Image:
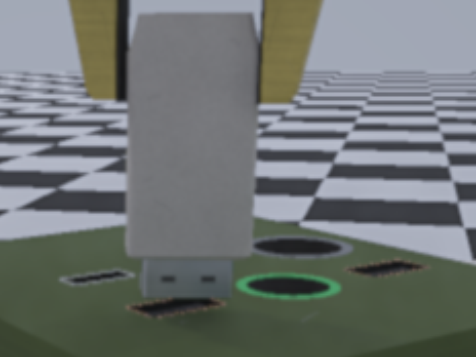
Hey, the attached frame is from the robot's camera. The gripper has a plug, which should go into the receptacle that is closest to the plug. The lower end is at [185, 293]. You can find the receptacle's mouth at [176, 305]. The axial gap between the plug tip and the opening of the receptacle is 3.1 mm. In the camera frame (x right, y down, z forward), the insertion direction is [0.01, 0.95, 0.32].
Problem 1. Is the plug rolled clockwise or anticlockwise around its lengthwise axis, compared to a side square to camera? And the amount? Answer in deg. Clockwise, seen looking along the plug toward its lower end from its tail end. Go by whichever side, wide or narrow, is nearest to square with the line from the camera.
5° anticlockwise
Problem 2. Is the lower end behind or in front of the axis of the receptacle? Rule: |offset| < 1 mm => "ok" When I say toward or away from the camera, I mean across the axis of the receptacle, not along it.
In front
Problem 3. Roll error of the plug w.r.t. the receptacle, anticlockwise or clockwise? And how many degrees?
32° clockwise
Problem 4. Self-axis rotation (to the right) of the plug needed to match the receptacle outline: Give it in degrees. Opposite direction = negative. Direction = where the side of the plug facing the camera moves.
32
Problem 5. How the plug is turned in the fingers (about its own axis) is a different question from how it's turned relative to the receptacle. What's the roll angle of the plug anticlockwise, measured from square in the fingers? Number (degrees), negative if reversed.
18
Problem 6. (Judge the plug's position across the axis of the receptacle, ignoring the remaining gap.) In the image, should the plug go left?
Yes
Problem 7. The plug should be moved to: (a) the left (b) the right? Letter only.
a
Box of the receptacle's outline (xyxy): [125, 294, 226, 317]
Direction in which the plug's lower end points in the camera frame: [0.00, 0.95, 0.31]
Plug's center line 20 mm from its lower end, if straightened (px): [188, 171]
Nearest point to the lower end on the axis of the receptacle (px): [176, 287]
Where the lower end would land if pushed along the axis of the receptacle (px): [185, 311]
